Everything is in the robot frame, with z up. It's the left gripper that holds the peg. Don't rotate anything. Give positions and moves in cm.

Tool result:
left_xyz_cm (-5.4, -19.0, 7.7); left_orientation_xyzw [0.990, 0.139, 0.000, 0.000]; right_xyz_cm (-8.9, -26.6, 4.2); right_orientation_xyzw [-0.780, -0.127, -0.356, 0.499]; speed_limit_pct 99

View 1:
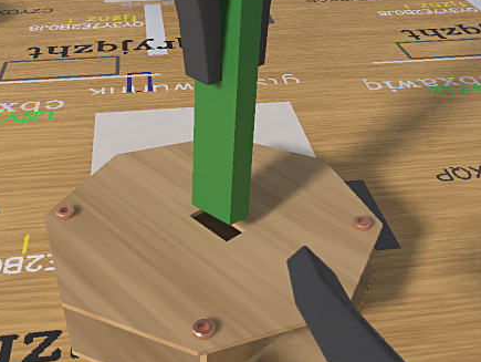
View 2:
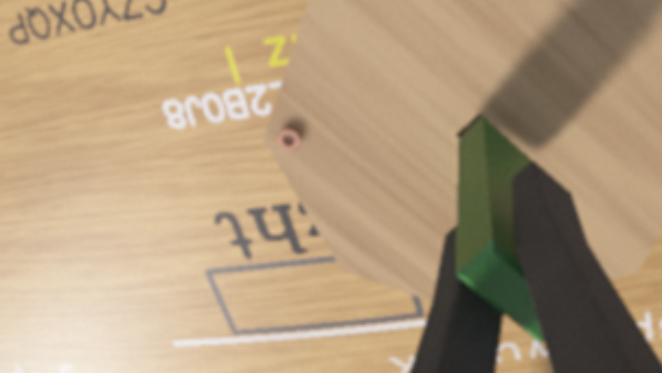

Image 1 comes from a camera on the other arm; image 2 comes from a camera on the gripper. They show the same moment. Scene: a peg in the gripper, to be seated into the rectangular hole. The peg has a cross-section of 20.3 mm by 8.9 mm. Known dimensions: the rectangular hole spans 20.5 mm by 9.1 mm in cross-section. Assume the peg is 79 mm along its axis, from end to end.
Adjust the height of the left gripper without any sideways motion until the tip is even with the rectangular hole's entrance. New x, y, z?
(-5.4, -19.0, 7.3)

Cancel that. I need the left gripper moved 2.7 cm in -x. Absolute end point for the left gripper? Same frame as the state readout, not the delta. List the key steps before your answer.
Now at (-5.4, -19.0, 7.7)
Move by (-2.7, 0.0, 0.0)
x: -5.4 - 2.7 = -8.1
y: -19.0 + 0.0 = -19.0
z: 7.7 + 0.0 = 7.7
=> (-8.1, -19.0, 7.7)
